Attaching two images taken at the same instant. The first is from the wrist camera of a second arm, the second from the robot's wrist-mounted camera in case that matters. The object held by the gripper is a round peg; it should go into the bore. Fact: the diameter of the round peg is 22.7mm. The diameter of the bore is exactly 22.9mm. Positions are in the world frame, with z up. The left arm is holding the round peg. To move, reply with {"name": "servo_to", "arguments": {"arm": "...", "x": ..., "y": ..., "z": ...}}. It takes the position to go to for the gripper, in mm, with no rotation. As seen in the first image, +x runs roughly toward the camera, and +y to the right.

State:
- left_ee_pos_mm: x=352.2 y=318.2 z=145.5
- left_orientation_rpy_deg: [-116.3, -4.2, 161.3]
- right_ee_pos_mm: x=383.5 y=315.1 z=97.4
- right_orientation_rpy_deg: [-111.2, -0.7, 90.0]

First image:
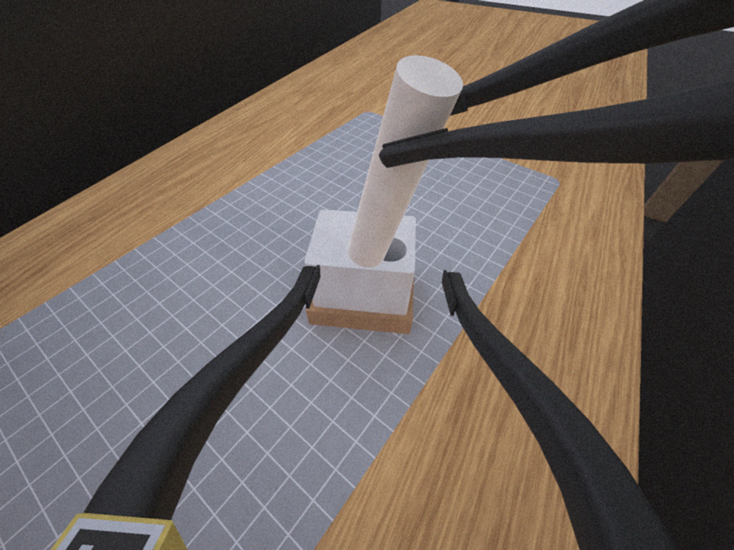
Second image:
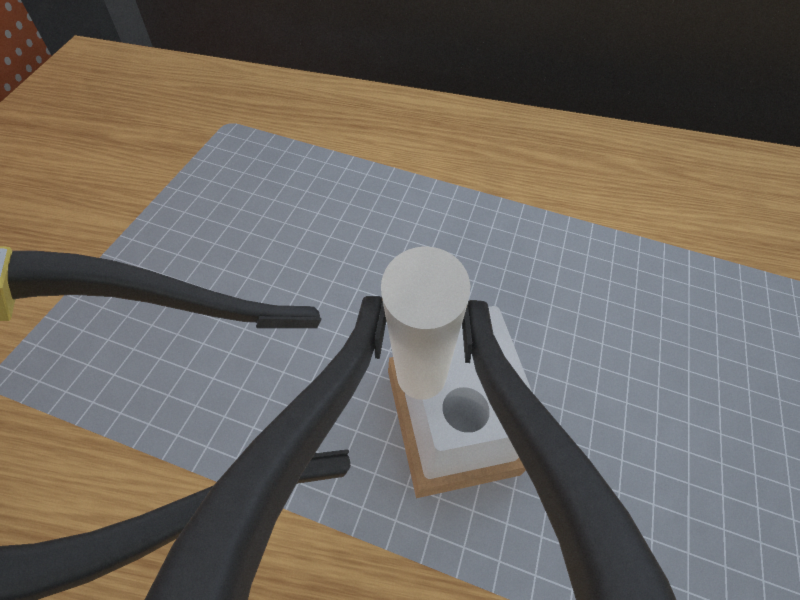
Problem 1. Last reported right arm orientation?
[-111.2, -0.7, 90.0]
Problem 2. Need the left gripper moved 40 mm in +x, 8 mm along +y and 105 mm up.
{"name": "servo_to", "arguments": {"arm": "left", "x": 392.2, "y": 326.2, "z": 250.5}}
